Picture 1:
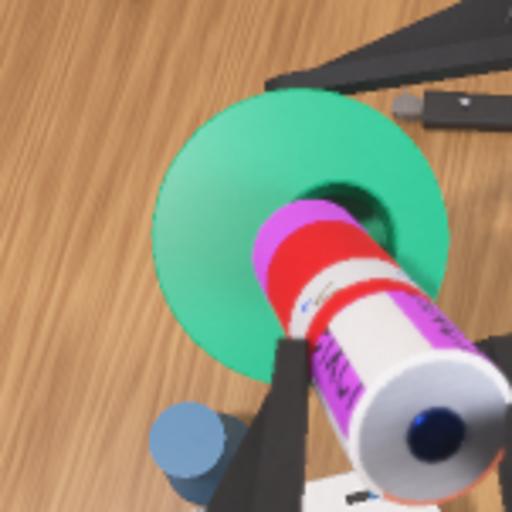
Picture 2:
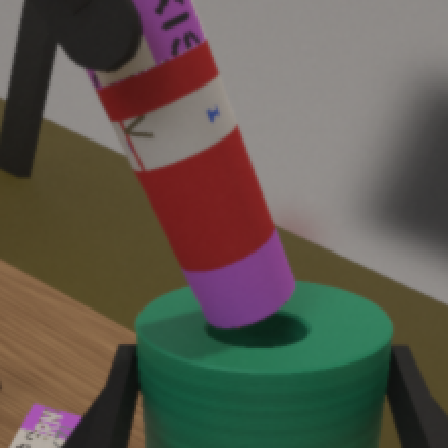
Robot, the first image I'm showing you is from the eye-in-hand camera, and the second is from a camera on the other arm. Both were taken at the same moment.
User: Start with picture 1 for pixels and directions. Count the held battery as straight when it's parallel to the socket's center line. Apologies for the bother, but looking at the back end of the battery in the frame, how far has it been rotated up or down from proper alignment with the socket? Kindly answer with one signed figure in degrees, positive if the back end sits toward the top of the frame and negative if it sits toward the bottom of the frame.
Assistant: -18°
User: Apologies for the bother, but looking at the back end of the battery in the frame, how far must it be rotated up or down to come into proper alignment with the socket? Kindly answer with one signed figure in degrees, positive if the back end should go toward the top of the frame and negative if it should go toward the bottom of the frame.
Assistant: +18°
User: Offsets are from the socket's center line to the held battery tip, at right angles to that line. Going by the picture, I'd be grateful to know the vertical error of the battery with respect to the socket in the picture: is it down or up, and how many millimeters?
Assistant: Down, 3 mm
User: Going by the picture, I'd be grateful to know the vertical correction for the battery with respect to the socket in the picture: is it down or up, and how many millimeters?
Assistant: Up, 3 mm
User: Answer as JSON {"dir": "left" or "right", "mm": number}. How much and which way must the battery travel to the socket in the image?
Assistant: {"dir": "right", "mm": 6}
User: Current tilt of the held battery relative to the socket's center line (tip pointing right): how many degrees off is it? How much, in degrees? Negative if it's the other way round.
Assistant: -14
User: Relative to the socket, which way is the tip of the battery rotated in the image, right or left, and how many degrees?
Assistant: Left, 14 degrees
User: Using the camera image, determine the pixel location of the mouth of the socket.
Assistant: [338, 240]
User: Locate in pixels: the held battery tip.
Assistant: [308, 254]
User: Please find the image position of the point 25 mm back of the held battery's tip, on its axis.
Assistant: [341, 301]
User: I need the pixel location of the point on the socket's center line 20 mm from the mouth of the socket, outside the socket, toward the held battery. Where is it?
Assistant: [338, 236]
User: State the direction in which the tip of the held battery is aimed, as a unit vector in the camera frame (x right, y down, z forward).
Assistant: [-0.26, -0.38, 0.89]
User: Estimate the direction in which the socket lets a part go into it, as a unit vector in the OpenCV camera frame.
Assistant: [-0.02, -0.07, 1.00]
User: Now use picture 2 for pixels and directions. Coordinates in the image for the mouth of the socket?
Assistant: [257, 326]
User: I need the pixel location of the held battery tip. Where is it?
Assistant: [249, 299]
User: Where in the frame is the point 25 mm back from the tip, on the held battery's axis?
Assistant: [205, 194]
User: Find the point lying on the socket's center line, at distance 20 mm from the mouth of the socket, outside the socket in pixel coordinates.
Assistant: [259, 232]
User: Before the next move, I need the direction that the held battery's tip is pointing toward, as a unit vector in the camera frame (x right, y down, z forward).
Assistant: [0.35, 0.77, 0.53]
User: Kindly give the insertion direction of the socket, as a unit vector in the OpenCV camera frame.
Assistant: [-0.01, 0.92, 0.40]
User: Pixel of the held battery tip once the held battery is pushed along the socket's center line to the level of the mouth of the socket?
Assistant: [249, 316]
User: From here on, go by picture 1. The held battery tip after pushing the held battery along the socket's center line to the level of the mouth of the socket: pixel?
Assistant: [309, 254]
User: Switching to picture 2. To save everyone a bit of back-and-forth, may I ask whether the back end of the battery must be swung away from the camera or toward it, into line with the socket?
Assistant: Away
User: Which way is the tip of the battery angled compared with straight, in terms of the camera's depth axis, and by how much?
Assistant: Away from the camera, 11°
